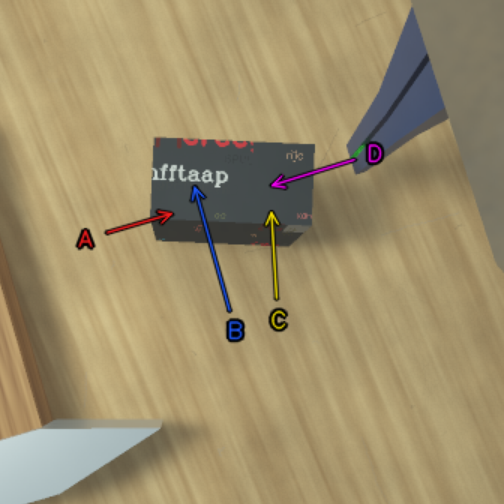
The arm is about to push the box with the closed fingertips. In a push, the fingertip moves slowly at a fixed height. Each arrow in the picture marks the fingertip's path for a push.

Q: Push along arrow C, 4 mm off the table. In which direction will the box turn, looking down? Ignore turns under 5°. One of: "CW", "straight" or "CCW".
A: CCW
